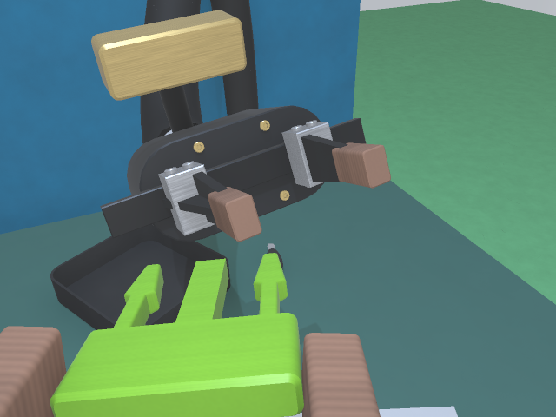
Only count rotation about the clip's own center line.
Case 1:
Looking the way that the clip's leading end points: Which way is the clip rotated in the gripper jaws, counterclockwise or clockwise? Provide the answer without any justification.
Counterclockwise
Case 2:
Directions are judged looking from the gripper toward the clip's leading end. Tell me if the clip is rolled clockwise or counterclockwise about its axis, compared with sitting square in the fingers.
Counterclockwise
